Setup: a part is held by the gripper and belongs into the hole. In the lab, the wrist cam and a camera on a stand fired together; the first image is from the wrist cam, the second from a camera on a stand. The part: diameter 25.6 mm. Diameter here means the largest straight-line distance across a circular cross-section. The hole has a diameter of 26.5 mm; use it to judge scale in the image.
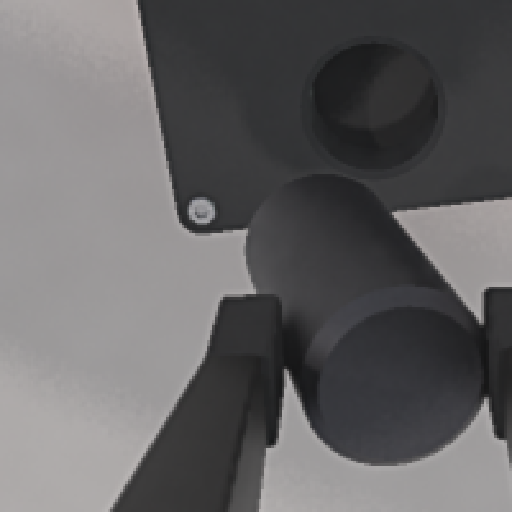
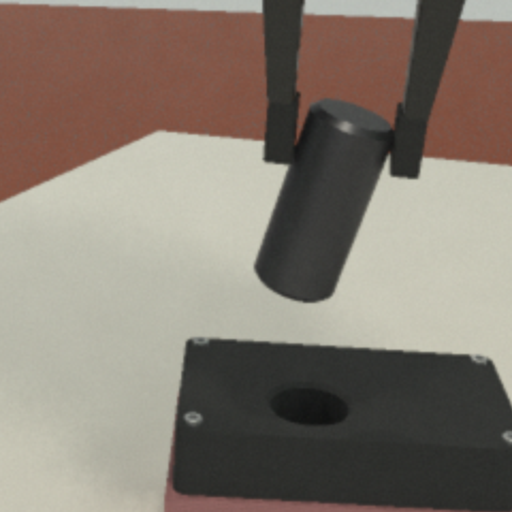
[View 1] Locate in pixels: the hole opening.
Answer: x=373, y=109

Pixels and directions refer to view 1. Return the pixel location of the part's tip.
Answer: x=318, y=243

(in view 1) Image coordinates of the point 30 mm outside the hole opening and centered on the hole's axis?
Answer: x=372, y=145

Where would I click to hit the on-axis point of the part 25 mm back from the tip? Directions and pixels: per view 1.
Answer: x=350, y=297

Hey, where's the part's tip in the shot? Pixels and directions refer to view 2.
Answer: x=291, y=284

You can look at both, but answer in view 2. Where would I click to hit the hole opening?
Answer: x=309, y=402

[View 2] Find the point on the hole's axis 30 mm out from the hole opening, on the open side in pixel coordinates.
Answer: x=318, y=321

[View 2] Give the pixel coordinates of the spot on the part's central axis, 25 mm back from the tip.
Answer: x=319, y=210

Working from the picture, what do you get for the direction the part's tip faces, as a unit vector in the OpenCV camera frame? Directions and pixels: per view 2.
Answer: [-0.31, 0.83, 0.45]

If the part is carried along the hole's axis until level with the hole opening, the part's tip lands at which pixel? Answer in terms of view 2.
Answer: x=279, y=418

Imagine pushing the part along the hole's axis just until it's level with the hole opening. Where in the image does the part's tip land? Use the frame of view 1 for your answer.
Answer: x=329, y=170

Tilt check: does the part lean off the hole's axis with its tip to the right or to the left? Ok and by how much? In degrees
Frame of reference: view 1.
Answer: left, 14°

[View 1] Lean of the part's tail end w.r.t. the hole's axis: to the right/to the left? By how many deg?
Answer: right, 14°

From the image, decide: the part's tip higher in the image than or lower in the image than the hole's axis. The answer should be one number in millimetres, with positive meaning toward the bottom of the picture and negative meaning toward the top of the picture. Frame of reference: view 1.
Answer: 13

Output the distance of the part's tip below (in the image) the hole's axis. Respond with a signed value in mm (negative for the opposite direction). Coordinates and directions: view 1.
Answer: 13

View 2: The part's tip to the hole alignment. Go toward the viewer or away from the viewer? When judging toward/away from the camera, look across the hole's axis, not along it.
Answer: away

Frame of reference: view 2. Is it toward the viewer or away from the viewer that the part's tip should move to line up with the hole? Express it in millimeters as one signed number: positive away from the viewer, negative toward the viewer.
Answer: 12
